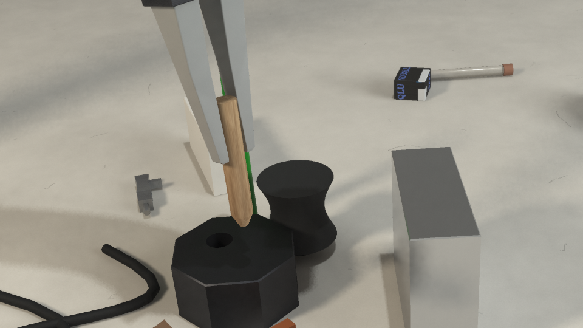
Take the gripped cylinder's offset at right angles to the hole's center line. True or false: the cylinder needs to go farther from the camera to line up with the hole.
True

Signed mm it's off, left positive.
-15.3 mm

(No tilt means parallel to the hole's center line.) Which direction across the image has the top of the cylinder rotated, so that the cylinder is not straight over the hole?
Left

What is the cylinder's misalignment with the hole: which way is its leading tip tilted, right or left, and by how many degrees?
Right, 2 degrees

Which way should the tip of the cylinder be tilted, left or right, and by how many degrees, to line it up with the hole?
Left, 2 degrees

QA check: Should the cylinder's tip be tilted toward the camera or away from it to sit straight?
The tip should be tilted 4° away from the camera.

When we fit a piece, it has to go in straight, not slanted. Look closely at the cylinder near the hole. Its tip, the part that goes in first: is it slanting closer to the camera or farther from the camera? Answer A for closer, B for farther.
A

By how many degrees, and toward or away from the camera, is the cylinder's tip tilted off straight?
4 degrees, toward the camera.
